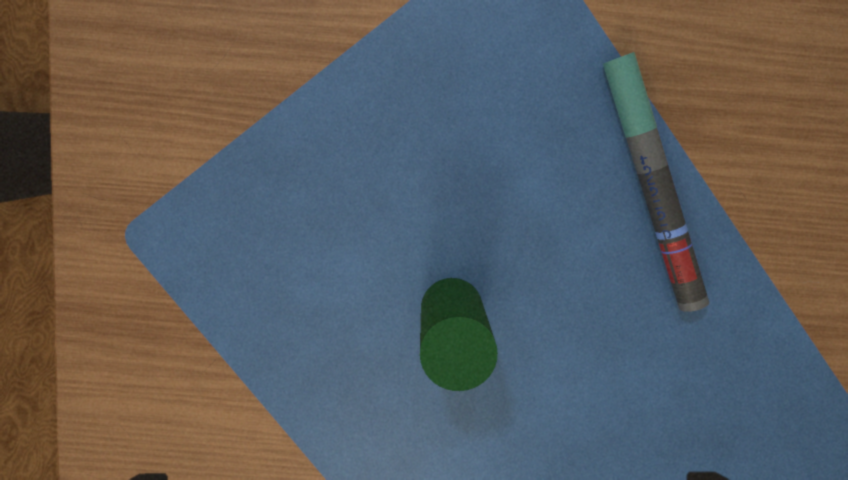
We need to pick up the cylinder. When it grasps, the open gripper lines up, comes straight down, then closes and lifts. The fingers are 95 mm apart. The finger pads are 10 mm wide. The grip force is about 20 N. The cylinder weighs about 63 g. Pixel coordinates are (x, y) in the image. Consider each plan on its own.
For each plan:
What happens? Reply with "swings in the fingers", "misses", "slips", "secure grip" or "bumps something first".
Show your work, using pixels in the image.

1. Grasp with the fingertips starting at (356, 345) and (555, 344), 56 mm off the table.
Way in: clear.
The fingers overlap it by 18 mm from their tips.
Width at the pads: 34 mm
Once gripped, the pads press on it head-on.
Weight: about 63 g
Center of mass: (454, 328), 2 mm horizontally from the middle of where it's gripped
The pads can hold that.
Answer: secure grip

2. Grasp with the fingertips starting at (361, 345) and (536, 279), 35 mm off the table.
Way in: clear.
The fingers overlap it by 39 mm from their tips.
Width at the pads: 34 mm
Once gripped, the pads press on it head-on.
Weight: about 63 g
Center of mass: (454, 328), 8 mm horizontally from the middle of where it's gripped
The pads can hold that.
Answer: secure grip

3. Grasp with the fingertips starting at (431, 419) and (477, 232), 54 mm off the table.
Way in: clear.
The fingers overlap it by 20 mm from their tips.
Width at the pads: 35 mm
Once gripped, the pads press on it head-on.
Weight: about 63 g
Center of mass: (454, 328), 2 mm horizontally from the middle of where it's gripped
The pads can hold that.
Answer: secure grip
